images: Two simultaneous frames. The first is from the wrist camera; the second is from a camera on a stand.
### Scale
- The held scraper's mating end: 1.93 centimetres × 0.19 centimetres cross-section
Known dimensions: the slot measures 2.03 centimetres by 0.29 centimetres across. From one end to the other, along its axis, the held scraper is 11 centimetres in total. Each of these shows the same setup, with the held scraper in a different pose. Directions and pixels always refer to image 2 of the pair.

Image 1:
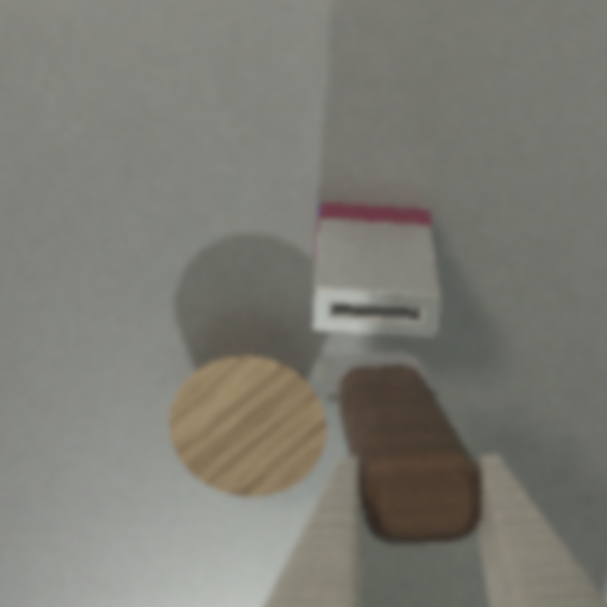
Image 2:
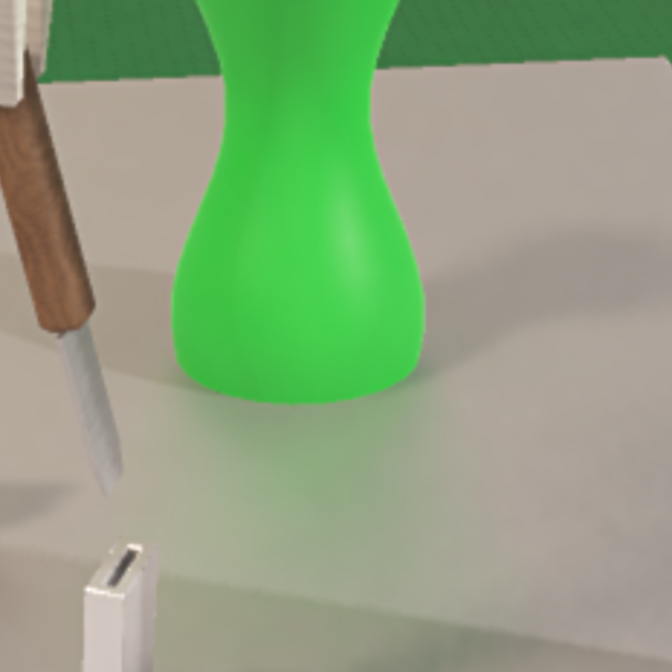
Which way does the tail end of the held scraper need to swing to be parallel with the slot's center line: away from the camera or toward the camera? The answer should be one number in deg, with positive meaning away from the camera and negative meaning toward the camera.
-7.5
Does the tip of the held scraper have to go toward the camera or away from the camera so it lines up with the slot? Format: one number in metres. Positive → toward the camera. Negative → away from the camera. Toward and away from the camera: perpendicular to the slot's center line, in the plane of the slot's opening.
-0.0023
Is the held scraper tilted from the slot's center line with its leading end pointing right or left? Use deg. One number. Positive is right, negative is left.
16.0
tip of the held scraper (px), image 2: (113, 484)
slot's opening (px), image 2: (122, 565)

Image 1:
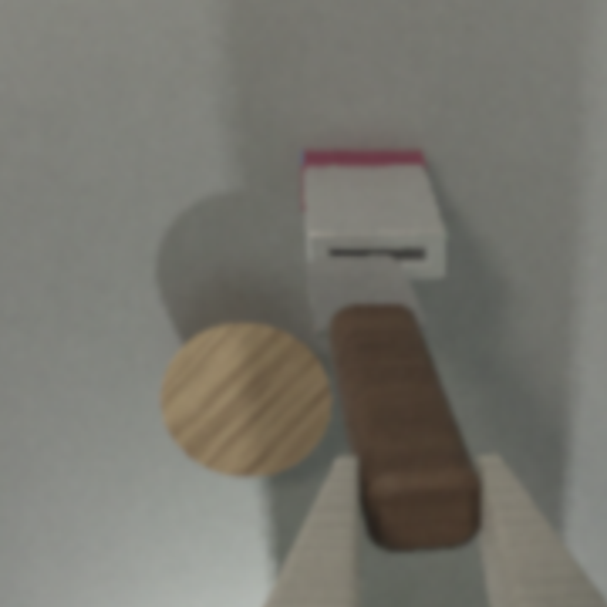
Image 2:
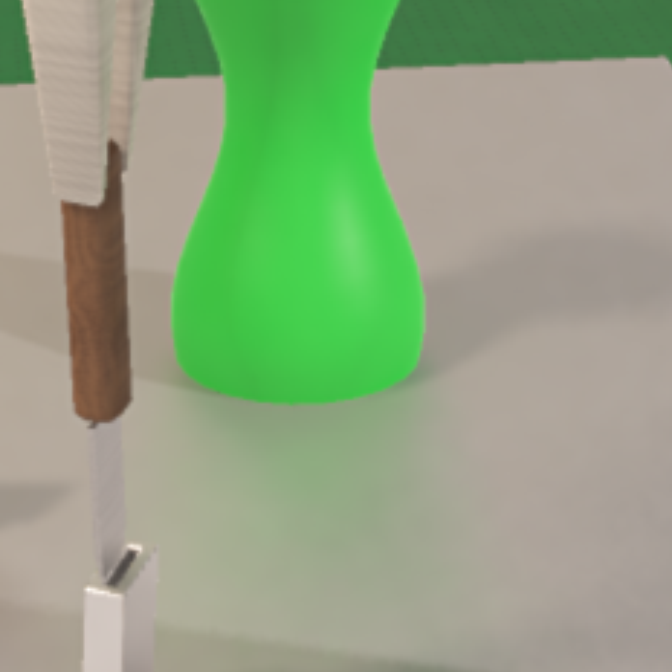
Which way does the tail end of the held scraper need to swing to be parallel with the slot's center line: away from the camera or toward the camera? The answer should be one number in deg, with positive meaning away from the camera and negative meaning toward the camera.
-3.0
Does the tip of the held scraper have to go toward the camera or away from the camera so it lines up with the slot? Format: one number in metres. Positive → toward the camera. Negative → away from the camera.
-0.0050
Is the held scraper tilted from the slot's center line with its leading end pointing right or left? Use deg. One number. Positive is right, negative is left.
4.3
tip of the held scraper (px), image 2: (111, 566)
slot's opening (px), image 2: (122, 565)
